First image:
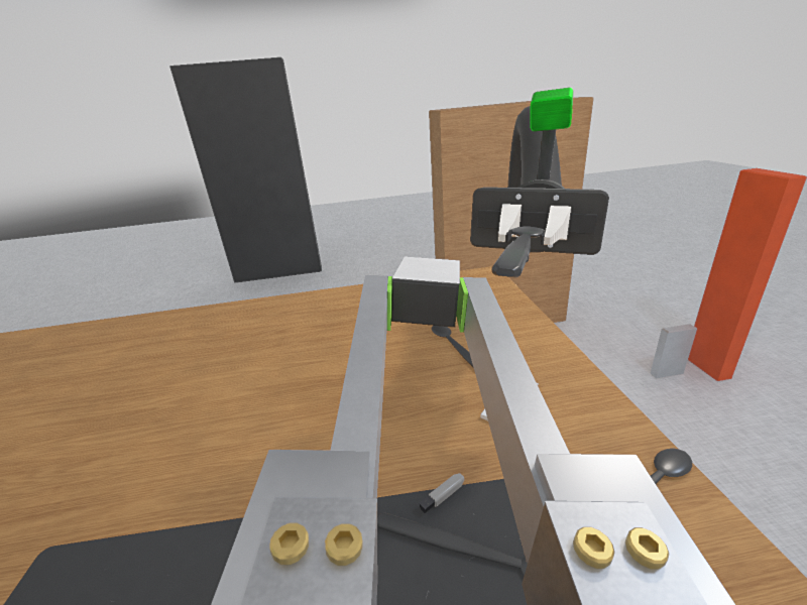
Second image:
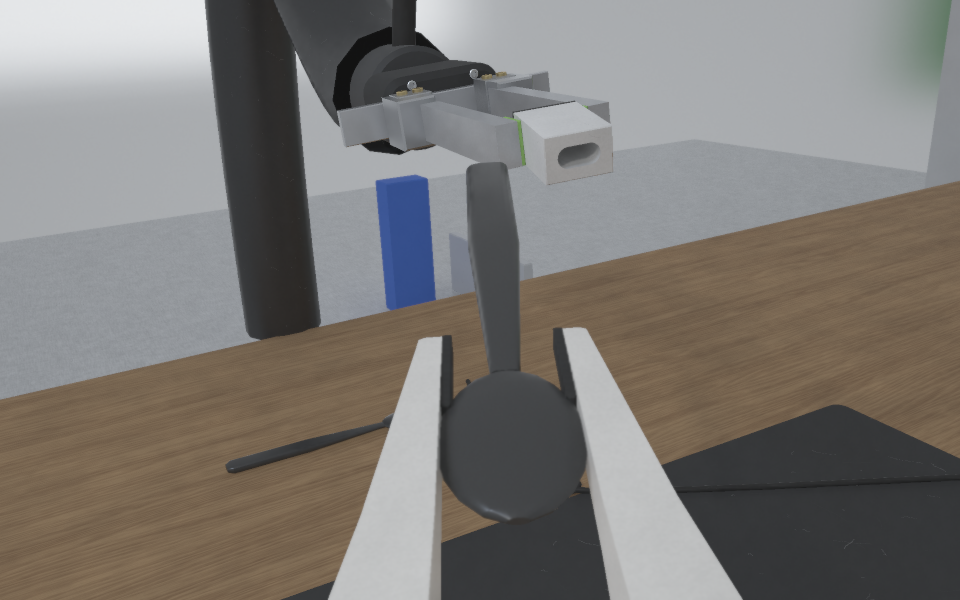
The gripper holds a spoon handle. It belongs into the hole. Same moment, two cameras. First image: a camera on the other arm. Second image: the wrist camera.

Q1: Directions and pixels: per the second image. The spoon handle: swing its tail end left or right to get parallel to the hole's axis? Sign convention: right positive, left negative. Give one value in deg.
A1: 13
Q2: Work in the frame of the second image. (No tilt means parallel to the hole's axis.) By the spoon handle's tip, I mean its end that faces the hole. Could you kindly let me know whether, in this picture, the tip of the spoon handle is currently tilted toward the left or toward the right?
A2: The tip is tilted toward the right.
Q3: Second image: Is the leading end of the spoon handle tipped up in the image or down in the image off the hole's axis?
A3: up
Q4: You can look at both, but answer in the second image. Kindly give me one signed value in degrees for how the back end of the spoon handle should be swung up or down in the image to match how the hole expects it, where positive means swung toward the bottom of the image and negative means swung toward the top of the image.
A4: -2°
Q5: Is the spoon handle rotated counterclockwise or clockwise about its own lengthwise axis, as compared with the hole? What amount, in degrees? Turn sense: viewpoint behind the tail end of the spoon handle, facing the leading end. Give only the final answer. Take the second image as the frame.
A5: clockwise, 2°
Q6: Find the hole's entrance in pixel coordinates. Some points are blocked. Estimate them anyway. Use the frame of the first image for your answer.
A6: (430, 276)
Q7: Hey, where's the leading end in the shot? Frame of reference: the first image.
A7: (505, 272)
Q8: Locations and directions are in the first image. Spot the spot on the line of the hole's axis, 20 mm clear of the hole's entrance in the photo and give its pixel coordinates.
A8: (433, 265)
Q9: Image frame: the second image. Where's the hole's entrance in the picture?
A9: (579, 155)
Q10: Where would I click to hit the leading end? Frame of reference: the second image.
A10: (486, 167)
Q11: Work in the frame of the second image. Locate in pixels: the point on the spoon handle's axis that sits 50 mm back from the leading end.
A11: (492, 229)
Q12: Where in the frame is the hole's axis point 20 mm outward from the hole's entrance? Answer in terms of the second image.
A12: (600, 173)
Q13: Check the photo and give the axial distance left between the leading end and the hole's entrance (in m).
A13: 0.004 m
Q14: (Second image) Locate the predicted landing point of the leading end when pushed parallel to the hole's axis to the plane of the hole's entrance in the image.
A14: (483, 164)
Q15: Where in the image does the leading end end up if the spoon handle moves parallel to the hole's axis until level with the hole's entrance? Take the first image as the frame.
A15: (506, 274)
